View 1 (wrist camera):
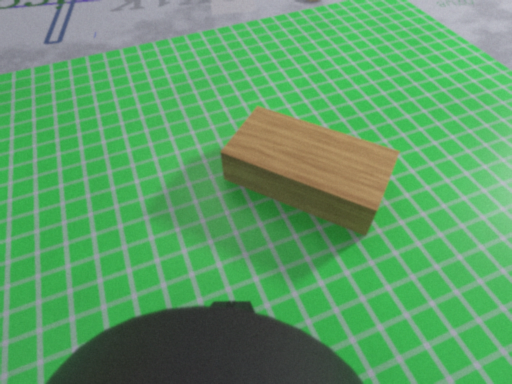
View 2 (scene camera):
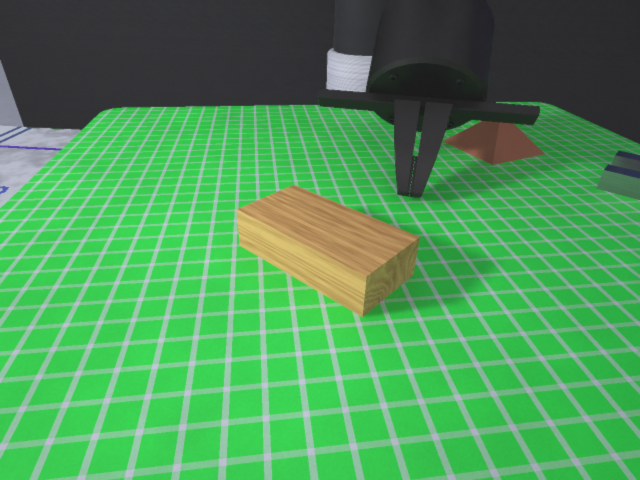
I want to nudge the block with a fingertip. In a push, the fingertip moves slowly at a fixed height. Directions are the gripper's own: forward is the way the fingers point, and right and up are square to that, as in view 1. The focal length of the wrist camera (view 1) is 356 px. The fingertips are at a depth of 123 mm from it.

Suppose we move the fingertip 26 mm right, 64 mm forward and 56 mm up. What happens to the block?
It slides, and turns clockwise by about 45° (seen from above).
